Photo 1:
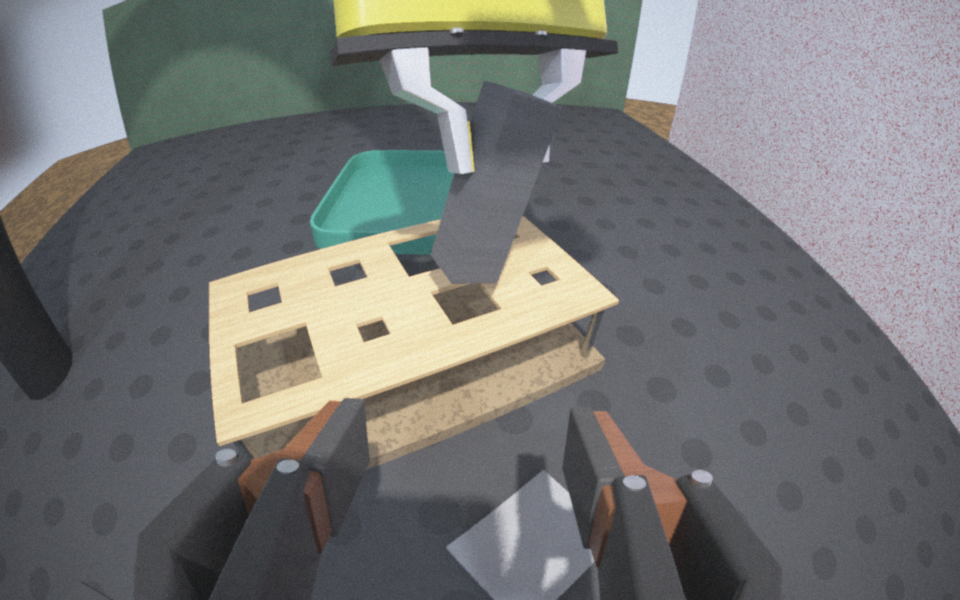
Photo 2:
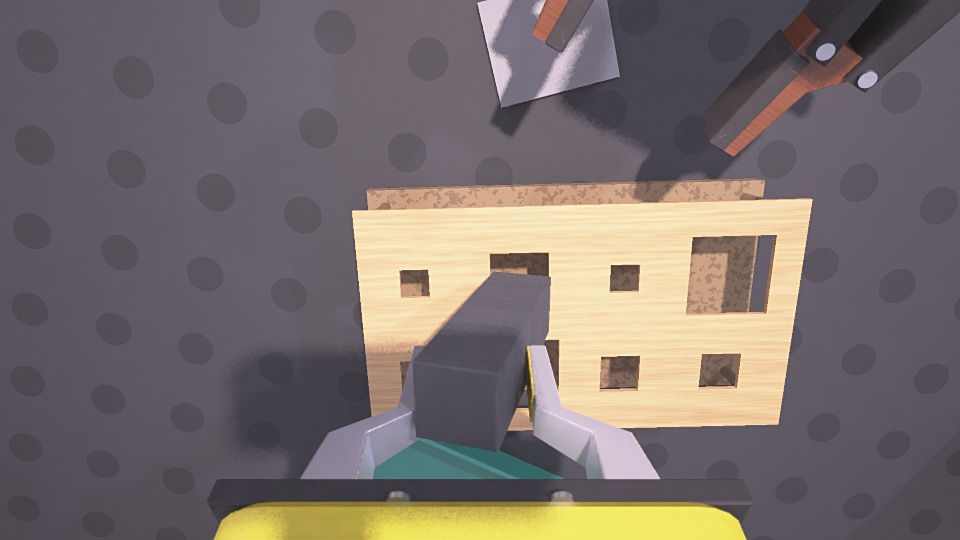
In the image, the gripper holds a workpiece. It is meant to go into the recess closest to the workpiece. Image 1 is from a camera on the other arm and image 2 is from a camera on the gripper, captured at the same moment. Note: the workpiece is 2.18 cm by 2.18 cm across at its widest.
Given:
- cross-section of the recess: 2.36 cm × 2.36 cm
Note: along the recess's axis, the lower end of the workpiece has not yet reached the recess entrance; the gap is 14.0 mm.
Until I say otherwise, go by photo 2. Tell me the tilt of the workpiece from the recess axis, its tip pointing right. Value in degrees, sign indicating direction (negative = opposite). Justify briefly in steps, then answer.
Tip at (521, 301)
50 mm back along its center line: (484, 359)
If it were straight, that would be at (534, 359)
The difference has a component of 49.3 px left
At about 3.47 px/mm, that's 49.3 / 3.47 = 14.2 mm
Its tail end leans asin(14.2 / 50) = 16° that way, so its tip points right
So: 16
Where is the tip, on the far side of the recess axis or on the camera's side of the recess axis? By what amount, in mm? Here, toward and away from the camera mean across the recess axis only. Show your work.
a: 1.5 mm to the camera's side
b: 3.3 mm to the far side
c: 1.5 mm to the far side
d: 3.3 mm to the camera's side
Photo 2: tip at (521, 301), recess at (519, 281)
Photo 1: tip at (463, 270), recess at (465, 300)
Let g be the gap along the axis, d the offset away from photo 2's camera, and s the offset to the right in photo 2
s ≈ -1.0 mm
In photo 2 it looks 7.4 mm out along the axis: 0.31 g + 0.95 d + 0.01 s = 7.4
In photo 1 it looks 12.6 mm out along the axis: 0.76 g + 0.5 d - 0.42 s = 12.6
Solving: g = 13.9 mm, d = 3.3 mm
So: b
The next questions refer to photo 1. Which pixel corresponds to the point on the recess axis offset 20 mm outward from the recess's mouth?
(466, 262)
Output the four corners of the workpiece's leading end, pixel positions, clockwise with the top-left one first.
(432, 257), (473, 257), (495, 283), (451, 283)
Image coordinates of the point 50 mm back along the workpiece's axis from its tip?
(500, 158)
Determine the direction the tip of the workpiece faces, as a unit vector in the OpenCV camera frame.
[-0.30, 0.80, 0.51]
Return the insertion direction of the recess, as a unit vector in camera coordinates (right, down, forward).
[-0.06, 0.75, 0.66]
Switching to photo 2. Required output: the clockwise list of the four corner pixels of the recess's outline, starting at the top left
(489, 253), (549, 252), (548, 308), (490, 309)
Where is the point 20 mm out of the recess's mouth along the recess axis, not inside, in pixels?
(523, 297)
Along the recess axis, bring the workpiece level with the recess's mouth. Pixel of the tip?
(518, 289)
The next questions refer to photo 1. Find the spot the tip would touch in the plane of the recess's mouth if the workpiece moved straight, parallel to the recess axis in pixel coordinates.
(462, 295)
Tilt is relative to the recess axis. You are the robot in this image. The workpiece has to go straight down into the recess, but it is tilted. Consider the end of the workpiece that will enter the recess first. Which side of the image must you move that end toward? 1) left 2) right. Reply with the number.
2
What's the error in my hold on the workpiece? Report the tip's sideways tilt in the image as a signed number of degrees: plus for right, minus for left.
-14°
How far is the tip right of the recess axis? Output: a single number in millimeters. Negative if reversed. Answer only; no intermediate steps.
-1.3
